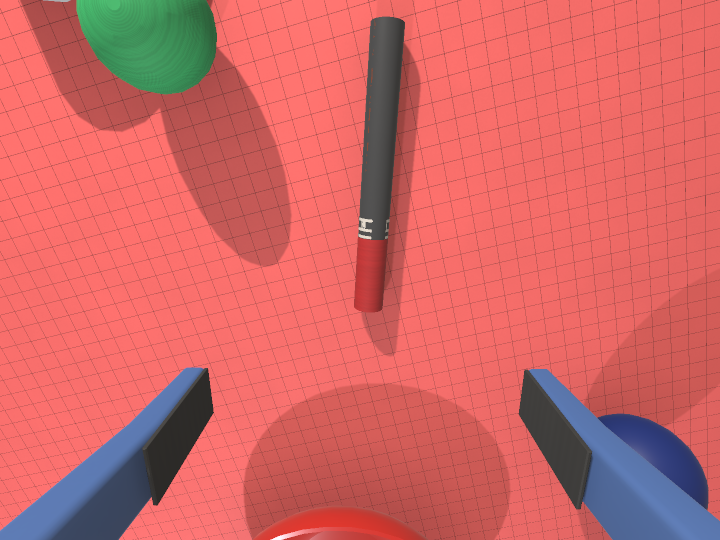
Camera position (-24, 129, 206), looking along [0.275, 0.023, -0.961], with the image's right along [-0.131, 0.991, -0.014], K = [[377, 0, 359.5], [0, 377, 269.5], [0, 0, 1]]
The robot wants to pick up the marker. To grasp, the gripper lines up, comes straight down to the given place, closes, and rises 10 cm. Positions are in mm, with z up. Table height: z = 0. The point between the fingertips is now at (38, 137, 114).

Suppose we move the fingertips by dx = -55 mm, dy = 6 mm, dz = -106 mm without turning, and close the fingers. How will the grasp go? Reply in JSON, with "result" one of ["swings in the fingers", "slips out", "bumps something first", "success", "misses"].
{"result": "success"}
